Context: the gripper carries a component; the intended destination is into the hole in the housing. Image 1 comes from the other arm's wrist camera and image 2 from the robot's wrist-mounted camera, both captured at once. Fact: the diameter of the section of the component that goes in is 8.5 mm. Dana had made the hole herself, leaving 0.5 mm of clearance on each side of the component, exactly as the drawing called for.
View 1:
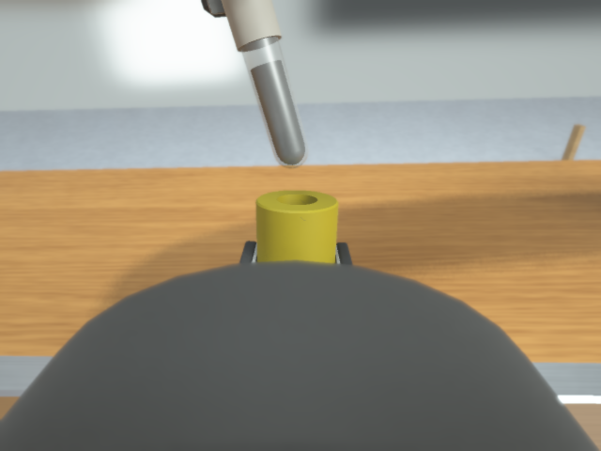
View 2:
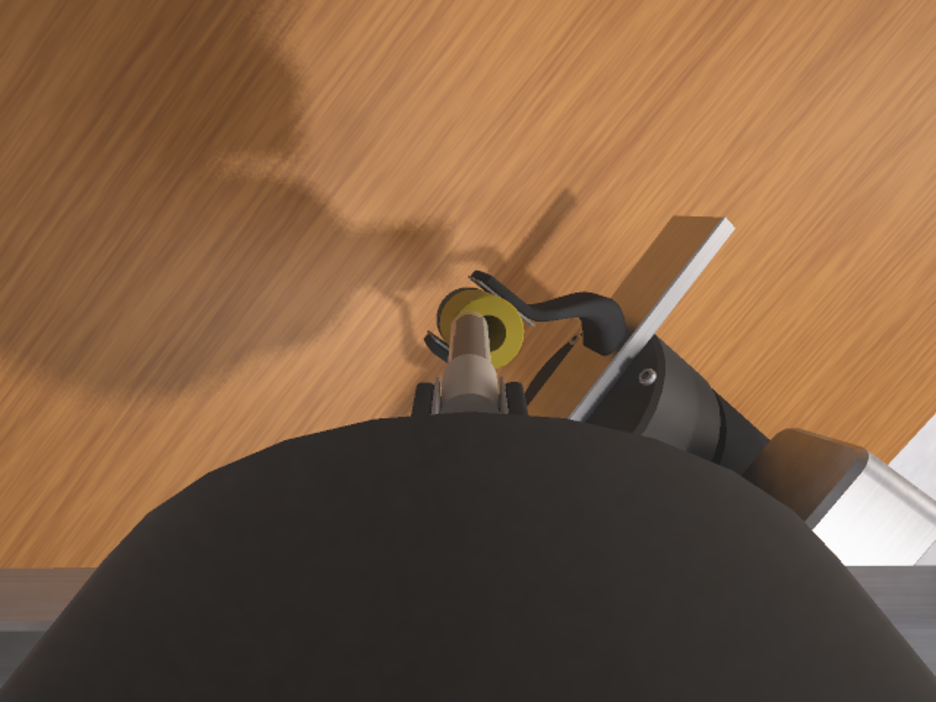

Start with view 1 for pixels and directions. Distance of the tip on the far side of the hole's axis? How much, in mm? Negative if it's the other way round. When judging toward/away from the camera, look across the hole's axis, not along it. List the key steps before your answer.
View 1: tip at [295, 167], hole at [297, 199]
View 2: tip at [469, 322], hole at [487, 333]
Let g be the gap along the axis, d the offset away from view 1's camera, and s the offset to the right in view 1
s ≈ -0.4 mm
In view 1 it looks 7.8 mm out along the axis: 0.97 g + 0.26 d = 7.8
In view 2 it looks -5.2 mm out along the axis: 0.28 g - 0.96 d = -5.2
Solving: g = 6.1 mm, d = 7.2 mm
Answer: 7.2
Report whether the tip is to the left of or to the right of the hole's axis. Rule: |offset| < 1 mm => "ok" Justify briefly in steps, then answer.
Tip at [295, 167], hole at [297, 199]
Gap along the axis ≈ 6.1 mm
Pushed straight in, it lands at [295, 191]
Its miss has a component of 1.8 px left
Scale that way ≈ 4.15 px/mm
Offset = 1.8 / 4.15 = 0.4 mm
Answer: ok
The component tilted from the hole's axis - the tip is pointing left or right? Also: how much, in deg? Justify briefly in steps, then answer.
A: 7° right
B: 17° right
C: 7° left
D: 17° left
Tip at [295, 167]
30 mm back along its center line: [256, 33]
If it were straight, that would be at [297, 27]
The difference has a component of 41.5 px left
At about 4.64 px/mm, that's 41.5 / 4.64 = 8.9 mm
Its back end leans asin(8.9 / 30) = 17° that way, so its tip points right
Answer: B
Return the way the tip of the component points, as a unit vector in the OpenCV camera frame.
[0.28, 0.90, 0.32]
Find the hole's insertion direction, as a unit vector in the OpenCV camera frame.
[-0.02, 0.94, 0.33]
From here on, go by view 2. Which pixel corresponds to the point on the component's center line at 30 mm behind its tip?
[469, 383]
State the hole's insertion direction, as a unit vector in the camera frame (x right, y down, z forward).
[-0.19, -0.20, 0.96]
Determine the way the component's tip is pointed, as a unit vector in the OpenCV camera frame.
[0.00, -0.43, 0.90]
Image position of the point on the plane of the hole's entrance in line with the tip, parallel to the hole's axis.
[464, 318]
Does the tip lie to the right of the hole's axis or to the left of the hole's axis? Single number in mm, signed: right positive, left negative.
-6.0
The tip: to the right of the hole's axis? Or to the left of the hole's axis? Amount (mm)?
Left, 6.0 mm
